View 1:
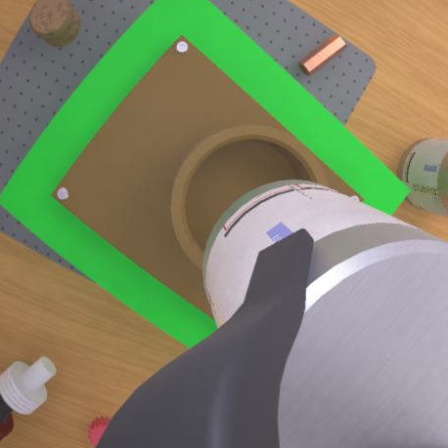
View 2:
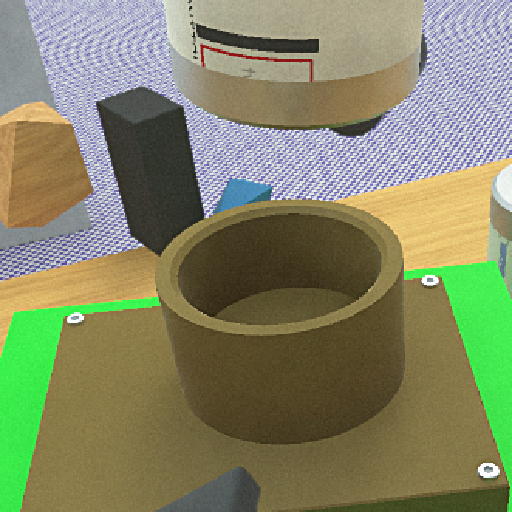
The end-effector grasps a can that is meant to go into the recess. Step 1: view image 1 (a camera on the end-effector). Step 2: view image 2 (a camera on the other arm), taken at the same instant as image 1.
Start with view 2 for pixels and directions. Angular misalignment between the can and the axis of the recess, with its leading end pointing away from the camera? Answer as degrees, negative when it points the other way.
1.6
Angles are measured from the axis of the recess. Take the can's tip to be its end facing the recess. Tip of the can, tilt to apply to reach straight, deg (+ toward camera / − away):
1.6°
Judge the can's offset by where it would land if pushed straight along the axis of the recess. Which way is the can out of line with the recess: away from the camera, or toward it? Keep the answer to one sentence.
It is out of line toward the camera.
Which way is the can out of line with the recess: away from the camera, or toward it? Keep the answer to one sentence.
It is out of line toward the camera.
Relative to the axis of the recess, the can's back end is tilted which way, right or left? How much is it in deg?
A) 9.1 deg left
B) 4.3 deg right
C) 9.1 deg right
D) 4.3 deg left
B
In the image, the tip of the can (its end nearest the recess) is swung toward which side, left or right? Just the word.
left
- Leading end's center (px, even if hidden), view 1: [288, 265]
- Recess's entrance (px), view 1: [252, 207]
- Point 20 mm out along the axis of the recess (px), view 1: [260, 213]
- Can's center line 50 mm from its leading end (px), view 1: [342, 323]
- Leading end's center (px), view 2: [296, 78]
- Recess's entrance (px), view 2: [279, 259]
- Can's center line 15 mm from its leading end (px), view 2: [295, 18]
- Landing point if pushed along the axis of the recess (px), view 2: [315, 270]
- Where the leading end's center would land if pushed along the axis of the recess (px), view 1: [259, 234]
